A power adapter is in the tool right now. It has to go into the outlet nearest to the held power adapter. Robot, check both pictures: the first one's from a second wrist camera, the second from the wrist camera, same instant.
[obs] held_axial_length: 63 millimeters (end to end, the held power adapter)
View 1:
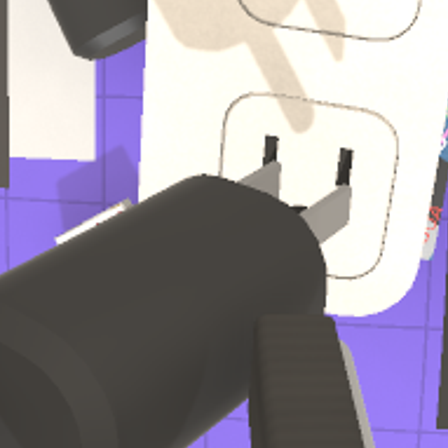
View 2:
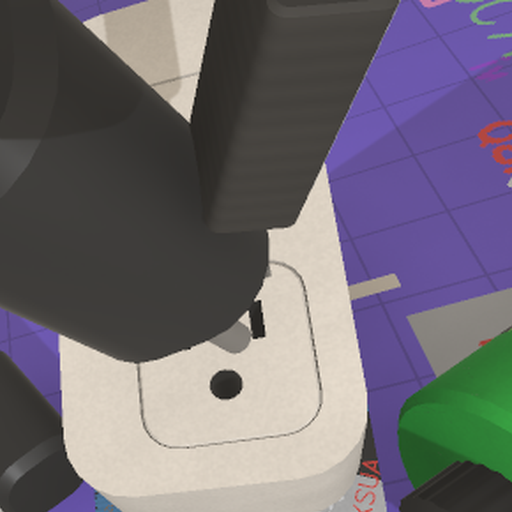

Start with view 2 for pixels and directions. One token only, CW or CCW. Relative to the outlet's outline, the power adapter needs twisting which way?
CW
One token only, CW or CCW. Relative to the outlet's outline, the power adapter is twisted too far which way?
CCW
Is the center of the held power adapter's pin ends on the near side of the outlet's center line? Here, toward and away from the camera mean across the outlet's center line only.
no
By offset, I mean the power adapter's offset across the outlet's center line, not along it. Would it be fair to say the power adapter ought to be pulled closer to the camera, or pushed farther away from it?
pulled
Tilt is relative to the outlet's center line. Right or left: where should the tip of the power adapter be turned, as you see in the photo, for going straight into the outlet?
left
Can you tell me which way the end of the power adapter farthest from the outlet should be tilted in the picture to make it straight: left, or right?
Right
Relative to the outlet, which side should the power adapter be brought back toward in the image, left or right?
Left
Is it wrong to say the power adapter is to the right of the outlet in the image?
No
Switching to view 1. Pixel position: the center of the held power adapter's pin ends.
(309, 220)
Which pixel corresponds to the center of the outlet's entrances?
(303, 188)
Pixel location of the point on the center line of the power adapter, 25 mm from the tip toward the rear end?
(211, 286)
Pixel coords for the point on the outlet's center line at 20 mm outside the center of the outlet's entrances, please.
(279, 244)
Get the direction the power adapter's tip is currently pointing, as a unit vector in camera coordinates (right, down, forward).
[0.64, -0.26, 0.72]
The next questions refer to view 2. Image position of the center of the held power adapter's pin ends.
(232, 305)
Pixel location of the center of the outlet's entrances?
(222, 352)
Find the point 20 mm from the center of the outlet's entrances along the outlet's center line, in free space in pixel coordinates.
(206, 302)
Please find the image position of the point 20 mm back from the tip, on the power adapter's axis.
(162, 260)
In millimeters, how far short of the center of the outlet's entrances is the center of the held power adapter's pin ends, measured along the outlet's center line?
14.1 mm
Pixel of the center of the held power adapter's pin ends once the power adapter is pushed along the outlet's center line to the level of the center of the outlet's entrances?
(240, 340)
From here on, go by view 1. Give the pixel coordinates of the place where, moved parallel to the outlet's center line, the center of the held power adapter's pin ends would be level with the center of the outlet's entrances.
(324, 183)
